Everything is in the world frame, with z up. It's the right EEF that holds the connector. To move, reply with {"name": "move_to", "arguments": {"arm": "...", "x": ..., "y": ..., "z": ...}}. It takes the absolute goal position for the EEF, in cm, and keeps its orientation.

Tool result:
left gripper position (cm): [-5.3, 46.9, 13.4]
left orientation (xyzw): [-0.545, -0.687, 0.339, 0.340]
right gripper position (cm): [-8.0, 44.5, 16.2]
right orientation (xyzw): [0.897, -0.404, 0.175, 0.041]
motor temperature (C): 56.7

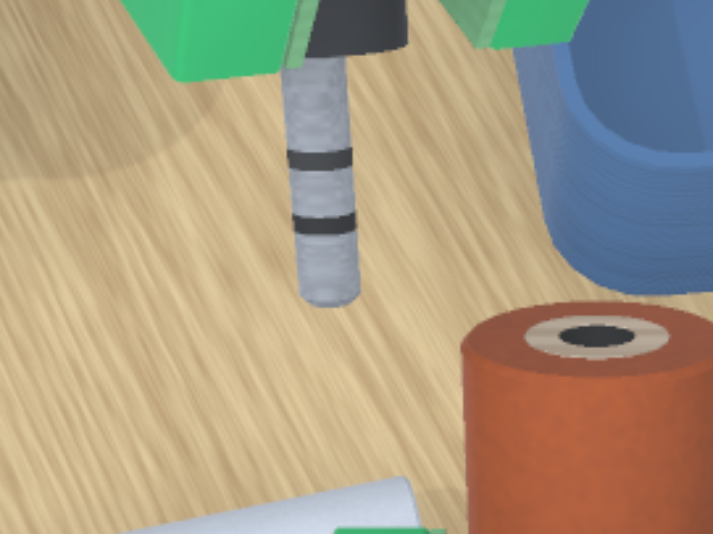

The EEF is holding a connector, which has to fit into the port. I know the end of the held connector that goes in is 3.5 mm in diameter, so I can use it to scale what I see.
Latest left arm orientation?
[-0.545, -0.687, 0.339, 0.340]

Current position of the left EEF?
[-5.3, 46.9, 13.4]
